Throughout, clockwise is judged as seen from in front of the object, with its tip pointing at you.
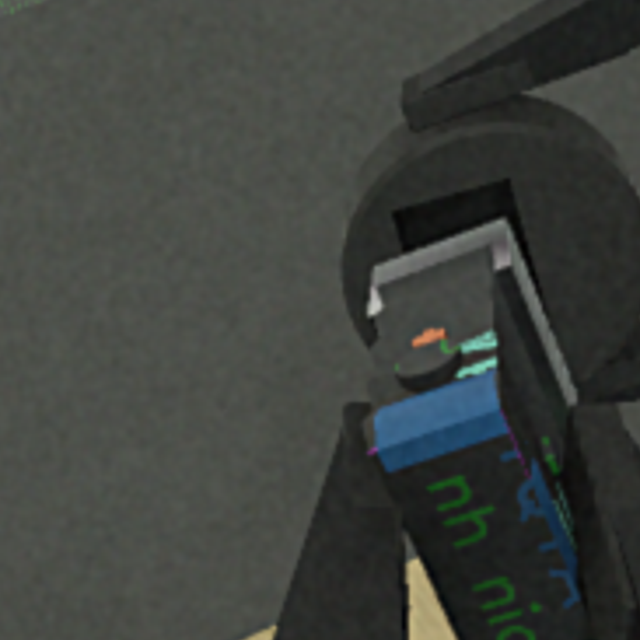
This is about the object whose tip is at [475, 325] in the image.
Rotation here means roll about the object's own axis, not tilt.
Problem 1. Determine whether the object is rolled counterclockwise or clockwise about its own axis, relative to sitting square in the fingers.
Clockwise
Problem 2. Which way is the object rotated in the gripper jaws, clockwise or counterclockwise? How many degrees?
Clockwise, 23 degrees
